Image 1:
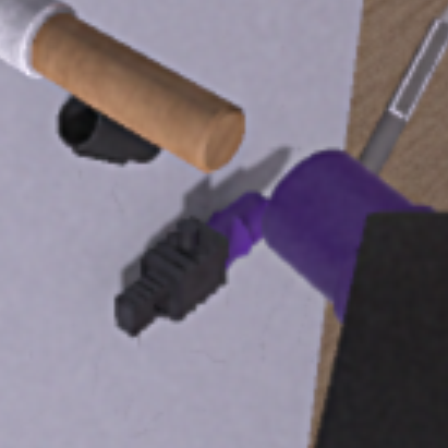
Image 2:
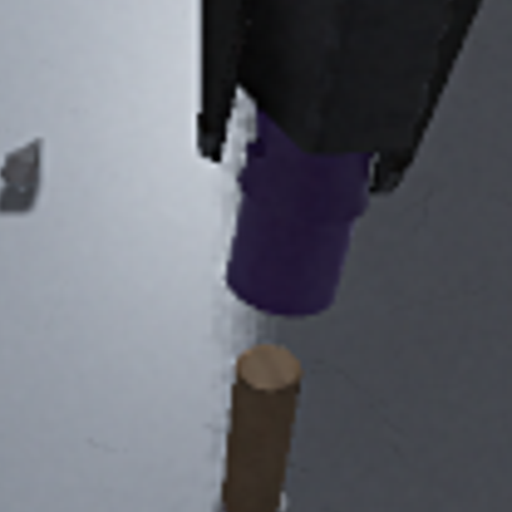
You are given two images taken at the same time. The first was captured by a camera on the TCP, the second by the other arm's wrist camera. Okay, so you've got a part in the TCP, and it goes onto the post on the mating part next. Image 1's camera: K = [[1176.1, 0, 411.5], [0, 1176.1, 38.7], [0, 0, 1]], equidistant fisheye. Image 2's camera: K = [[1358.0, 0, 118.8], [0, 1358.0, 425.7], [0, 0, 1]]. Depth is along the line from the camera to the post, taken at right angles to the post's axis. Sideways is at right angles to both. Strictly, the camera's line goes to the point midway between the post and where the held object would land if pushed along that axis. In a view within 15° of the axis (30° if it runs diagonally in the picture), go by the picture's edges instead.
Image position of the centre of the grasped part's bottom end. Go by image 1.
(309, 201)

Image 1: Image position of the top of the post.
(225, 141)

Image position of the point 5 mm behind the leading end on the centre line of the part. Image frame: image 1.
(332, 219)

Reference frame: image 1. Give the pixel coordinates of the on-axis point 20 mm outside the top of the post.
(333, 201)

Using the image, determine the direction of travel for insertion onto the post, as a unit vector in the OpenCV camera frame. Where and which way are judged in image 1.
[-0.83, -0.39, 0.39]

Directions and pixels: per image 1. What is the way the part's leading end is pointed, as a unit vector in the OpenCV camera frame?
[-0.67, -0.44, 0.59]

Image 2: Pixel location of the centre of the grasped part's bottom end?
(280, 286)

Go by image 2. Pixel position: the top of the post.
(268, 367)

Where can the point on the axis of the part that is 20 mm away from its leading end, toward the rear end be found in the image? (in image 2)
(307, 172)

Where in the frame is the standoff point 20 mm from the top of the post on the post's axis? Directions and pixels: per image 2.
(279, 283)

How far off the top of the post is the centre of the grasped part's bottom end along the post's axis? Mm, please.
17.3 mm

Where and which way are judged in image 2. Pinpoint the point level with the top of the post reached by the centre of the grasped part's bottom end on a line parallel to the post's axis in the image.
(270, 358)

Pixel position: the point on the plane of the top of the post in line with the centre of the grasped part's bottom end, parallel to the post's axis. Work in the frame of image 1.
(216, 148)

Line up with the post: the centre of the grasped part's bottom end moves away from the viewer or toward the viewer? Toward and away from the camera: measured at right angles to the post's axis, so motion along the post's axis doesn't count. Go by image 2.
Toward

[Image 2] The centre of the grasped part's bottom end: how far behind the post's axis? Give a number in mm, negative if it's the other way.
2.0

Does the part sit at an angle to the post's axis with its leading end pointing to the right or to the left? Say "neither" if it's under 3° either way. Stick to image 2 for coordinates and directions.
Left

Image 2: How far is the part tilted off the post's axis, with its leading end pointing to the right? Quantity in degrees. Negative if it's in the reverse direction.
-5

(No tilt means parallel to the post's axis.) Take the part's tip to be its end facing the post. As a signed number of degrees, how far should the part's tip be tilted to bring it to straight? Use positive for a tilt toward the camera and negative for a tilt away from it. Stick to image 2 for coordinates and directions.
-14°
